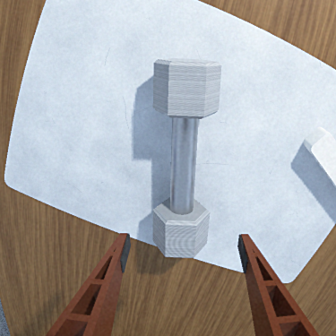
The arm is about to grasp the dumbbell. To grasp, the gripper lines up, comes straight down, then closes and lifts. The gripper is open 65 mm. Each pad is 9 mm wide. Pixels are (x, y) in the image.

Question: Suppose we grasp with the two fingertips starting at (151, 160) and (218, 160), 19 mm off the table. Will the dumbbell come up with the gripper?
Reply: Yes.
